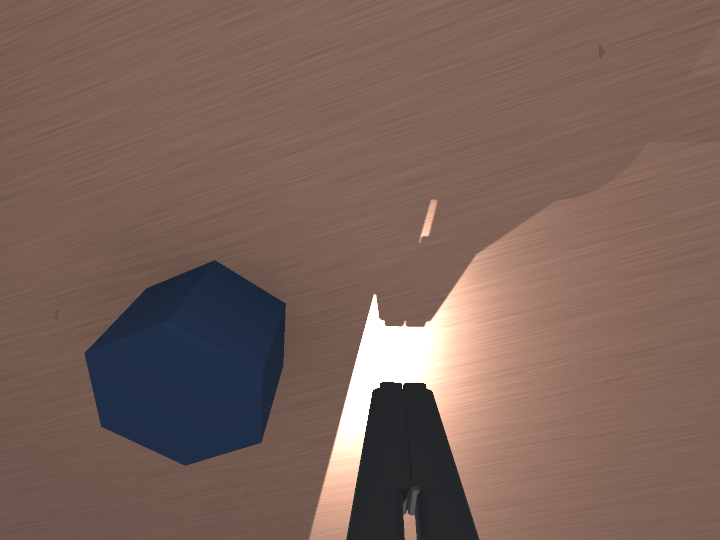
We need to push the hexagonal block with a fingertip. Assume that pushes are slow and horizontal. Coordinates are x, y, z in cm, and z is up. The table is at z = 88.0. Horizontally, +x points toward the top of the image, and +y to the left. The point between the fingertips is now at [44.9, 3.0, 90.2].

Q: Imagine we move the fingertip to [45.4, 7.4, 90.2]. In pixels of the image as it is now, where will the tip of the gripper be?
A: [248, 380]

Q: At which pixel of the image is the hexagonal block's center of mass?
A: [200, 360]

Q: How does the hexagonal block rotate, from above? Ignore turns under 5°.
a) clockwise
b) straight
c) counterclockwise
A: b
